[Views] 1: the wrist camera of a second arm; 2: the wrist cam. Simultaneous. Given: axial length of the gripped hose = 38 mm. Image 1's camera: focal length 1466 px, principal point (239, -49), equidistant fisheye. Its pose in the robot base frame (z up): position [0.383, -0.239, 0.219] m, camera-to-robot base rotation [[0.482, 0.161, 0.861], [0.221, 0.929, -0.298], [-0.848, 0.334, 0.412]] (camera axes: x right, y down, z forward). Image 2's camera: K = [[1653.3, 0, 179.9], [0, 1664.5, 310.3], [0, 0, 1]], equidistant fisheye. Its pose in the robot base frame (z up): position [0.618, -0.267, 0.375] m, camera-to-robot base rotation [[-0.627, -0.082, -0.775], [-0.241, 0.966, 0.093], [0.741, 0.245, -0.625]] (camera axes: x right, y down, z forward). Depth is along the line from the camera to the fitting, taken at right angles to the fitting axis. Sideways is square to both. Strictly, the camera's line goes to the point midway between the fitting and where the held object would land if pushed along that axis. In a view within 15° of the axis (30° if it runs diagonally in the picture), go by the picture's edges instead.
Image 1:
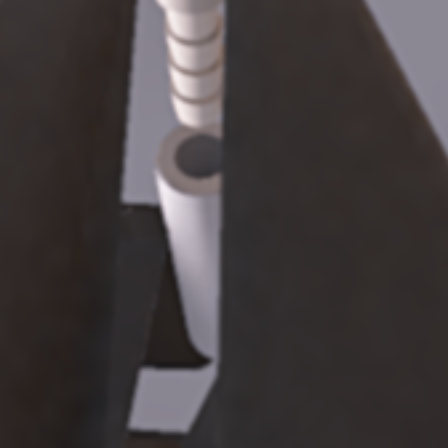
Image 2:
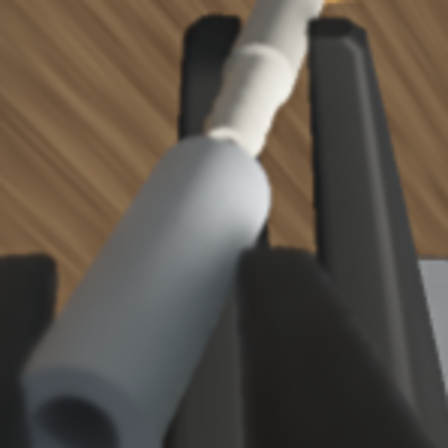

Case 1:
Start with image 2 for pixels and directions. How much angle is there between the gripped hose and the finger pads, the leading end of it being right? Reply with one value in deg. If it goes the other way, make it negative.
13
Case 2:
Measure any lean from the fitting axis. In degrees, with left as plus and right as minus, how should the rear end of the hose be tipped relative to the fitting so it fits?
-3°
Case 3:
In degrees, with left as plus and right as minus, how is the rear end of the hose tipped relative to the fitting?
+3°
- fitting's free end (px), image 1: (199, 109)
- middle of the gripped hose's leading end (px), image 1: (201, 156)
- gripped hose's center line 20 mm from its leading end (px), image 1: (217, 254)
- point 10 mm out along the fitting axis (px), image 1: (202, 165)
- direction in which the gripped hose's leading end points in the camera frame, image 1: [-0.07, -0.67, -0.74]
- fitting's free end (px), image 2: (226, 151)
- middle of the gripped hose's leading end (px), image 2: (211, 191)
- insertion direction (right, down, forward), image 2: [0.19, -0.46, 0.87]
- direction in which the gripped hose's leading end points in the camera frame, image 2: [0.24, -0.46, 0.86]
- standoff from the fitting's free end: 0.008 m
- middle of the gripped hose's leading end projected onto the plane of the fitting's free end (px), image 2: (226, 153)
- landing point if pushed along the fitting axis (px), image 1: (198, 110)
